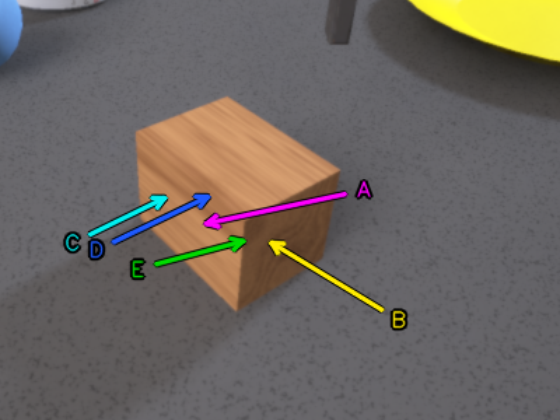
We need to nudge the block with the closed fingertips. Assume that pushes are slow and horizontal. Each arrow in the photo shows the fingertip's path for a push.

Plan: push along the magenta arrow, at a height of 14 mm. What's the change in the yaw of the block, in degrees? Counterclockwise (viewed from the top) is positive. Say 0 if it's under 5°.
-45
